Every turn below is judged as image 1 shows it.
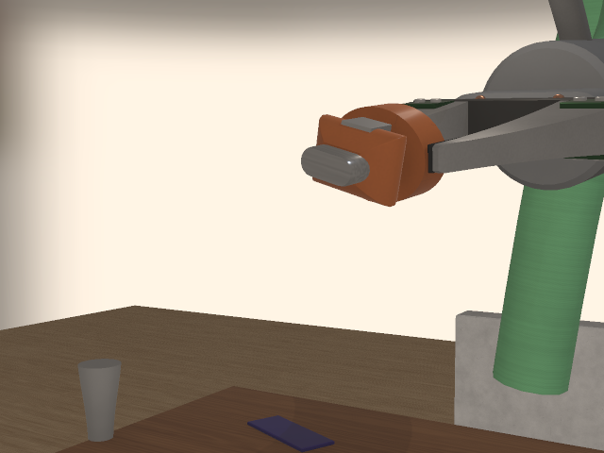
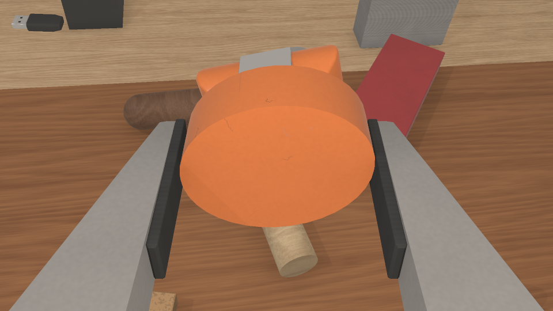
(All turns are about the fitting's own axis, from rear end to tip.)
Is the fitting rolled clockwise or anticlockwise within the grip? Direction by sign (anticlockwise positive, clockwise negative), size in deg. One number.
-12.2
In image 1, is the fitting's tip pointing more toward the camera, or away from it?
toward
